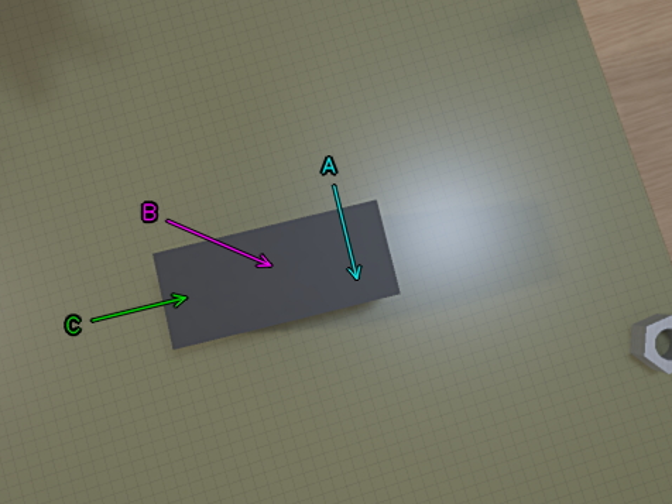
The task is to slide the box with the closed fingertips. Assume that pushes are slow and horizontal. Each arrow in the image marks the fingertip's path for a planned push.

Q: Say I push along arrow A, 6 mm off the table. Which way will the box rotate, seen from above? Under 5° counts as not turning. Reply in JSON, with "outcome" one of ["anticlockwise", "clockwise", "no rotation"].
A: {"outcome": "clockwise"}
